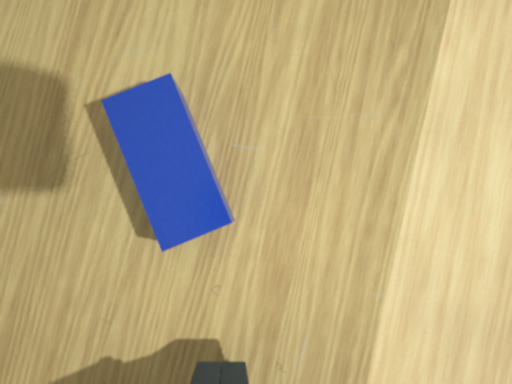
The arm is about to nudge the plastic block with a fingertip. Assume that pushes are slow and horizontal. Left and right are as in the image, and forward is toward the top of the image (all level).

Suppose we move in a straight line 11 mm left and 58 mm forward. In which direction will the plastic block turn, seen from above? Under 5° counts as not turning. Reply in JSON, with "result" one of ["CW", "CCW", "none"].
{"result": "none"}

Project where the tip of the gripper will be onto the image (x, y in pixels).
(191, 216)

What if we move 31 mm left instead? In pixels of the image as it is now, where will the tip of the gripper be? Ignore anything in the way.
(136, 379)
